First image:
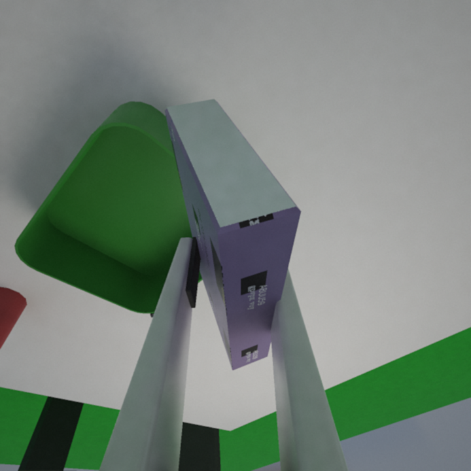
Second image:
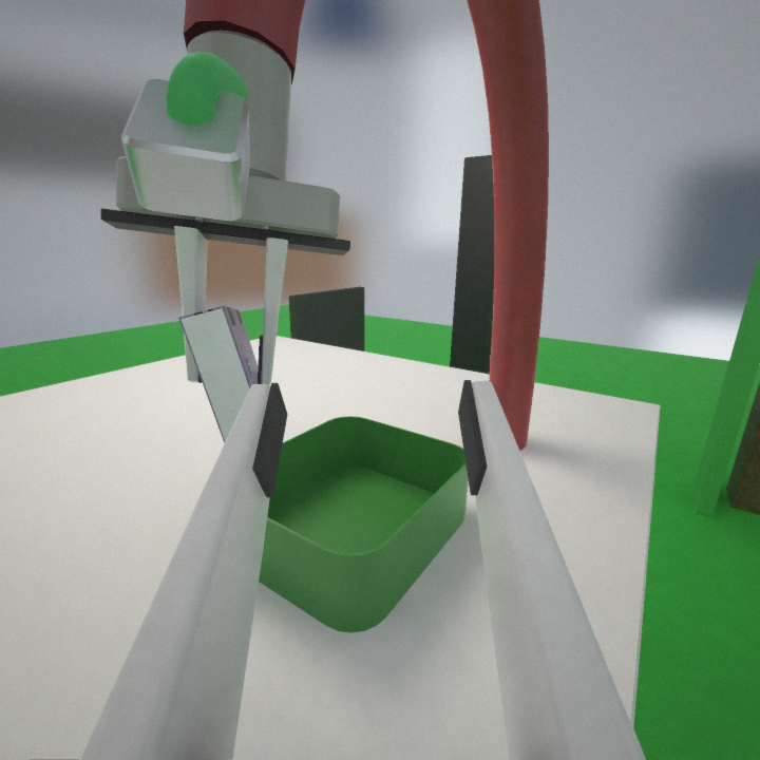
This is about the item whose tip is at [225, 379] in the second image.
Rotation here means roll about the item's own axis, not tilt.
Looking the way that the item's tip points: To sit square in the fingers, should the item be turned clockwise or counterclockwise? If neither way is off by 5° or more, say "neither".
Counterclockwise
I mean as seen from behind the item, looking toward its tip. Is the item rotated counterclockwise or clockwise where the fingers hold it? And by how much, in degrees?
Clockwise, 20°
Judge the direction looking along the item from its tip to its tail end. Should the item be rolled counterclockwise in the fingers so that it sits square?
No
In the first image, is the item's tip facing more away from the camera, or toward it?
Toward
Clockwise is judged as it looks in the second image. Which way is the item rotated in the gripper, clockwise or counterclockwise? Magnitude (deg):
Counterclockwise, 20°
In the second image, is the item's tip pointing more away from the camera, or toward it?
Toward
